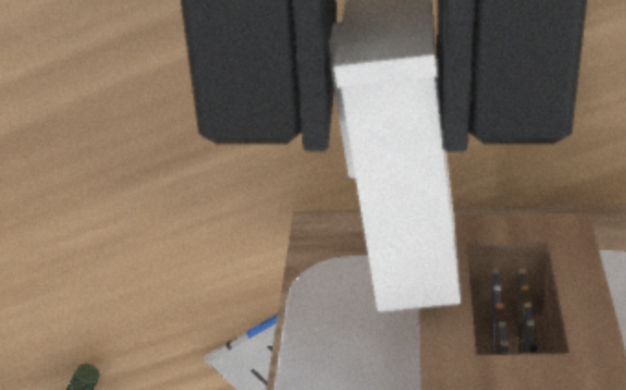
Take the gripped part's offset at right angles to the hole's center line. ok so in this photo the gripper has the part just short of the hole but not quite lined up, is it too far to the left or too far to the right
too far to the left
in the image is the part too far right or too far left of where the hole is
too far left
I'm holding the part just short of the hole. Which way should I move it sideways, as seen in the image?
Right.
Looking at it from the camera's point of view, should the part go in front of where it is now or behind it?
front
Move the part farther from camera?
No
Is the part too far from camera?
Yes
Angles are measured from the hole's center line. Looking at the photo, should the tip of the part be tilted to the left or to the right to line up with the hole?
To the left.
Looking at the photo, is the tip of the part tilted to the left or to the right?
To the right.
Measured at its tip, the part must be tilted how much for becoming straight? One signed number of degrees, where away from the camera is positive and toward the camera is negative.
+5°
